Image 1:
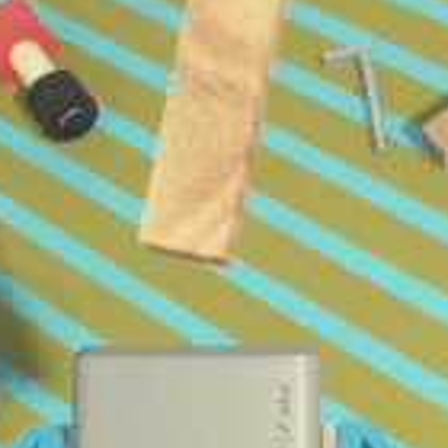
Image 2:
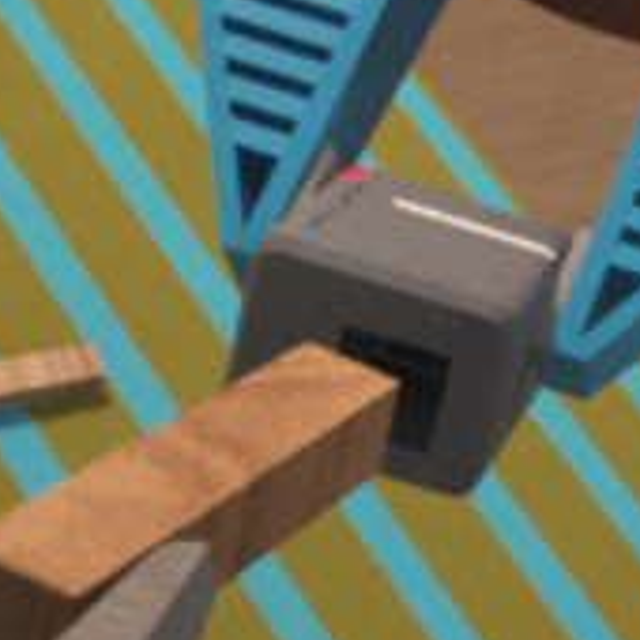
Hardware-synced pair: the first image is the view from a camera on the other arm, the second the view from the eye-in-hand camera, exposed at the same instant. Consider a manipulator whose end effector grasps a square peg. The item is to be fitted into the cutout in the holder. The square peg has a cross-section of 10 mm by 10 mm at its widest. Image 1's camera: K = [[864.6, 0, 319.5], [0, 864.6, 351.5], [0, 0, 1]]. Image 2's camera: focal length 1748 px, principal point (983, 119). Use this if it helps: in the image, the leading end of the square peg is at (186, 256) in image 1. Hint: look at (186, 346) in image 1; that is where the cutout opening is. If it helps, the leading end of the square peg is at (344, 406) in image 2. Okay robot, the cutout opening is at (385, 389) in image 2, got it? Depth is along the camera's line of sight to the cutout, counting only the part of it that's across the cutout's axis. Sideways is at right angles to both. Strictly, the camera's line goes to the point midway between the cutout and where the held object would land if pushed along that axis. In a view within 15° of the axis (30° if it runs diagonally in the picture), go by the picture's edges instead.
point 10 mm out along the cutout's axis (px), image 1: (185, 264)
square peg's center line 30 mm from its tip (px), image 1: (238, 9)
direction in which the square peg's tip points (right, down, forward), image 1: [-0.20, 0.98, -0.01]
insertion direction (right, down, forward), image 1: [0.01, 1.00, -0.01]
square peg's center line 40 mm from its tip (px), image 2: (20, 617)
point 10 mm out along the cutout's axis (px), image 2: (346, 436)
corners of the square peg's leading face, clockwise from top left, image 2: (309, 340), (401, 381), (380, 471), (289, 430)
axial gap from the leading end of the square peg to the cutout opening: 11 mm
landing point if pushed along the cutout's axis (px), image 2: (387, 358)
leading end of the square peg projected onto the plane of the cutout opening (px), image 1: (187, 346)
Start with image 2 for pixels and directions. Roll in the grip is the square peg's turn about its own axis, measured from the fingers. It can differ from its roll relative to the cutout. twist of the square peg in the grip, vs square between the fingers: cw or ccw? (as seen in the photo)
cw
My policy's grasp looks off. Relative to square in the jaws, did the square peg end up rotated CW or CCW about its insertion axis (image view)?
CW
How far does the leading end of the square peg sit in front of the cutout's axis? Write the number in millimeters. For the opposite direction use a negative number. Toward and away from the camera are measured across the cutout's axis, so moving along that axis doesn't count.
3
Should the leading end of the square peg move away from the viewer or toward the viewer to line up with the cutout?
away
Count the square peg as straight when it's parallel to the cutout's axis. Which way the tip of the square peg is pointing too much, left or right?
It points too much to the right.
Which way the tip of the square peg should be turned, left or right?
It should be turned to the left.
